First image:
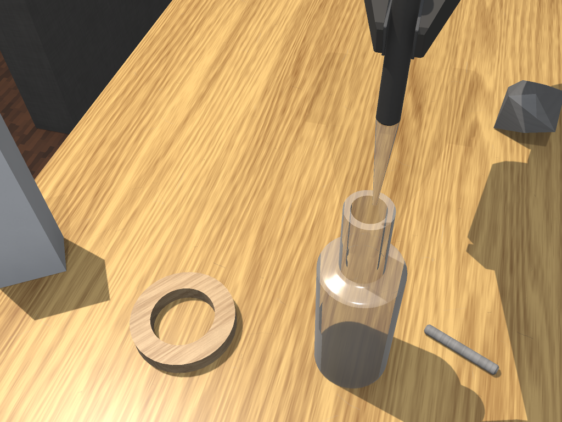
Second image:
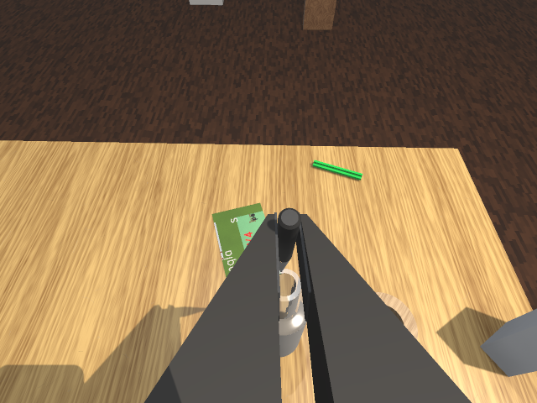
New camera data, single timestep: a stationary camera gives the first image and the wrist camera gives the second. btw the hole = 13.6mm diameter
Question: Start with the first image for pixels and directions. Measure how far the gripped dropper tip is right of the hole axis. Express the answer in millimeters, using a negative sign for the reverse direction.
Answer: 1.6

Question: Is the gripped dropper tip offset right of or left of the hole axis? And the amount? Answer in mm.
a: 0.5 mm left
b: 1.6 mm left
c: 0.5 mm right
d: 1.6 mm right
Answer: d

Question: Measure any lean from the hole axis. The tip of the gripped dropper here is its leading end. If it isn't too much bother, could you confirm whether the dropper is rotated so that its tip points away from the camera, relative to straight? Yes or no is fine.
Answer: No

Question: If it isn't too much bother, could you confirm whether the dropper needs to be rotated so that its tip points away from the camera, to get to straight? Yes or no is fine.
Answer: Yes

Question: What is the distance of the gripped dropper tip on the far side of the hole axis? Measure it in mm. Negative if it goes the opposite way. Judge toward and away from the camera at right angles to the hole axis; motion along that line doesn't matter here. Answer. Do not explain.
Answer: -4.7

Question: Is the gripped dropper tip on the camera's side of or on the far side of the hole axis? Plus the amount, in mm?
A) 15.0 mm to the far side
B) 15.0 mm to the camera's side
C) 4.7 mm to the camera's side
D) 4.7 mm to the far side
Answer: C

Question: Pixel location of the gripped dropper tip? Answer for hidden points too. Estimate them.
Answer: [374, 204]

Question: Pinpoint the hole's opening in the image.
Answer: [369, 209]

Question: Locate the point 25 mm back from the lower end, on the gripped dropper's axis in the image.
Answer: [384, 143]

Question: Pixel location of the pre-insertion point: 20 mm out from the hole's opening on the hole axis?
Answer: [374, 170]

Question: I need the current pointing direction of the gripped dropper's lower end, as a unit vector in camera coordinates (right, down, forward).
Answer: [-0.02, 0.78, 0.63]

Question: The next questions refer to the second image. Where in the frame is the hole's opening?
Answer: [284, 284]

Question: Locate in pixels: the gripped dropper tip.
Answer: [281, 270]

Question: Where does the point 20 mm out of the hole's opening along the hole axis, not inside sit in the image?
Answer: [285, 269]

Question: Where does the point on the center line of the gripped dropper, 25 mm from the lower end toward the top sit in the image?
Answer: [282, 259]

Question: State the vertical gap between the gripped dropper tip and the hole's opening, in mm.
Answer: 8.4

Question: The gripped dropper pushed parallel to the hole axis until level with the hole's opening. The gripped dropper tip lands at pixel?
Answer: [280, 276]

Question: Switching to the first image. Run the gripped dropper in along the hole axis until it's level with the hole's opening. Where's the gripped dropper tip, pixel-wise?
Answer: [372, 219]

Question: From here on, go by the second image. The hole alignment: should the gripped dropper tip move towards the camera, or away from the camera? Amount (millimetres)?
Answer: 4.3 mm towards

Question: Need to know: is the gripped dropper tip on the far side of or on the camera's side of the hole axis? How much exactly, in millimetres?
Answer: 4.3 mm to the far side

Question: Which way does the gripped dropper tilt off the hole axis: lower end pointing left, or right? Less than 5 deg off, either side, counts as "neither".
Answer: neither
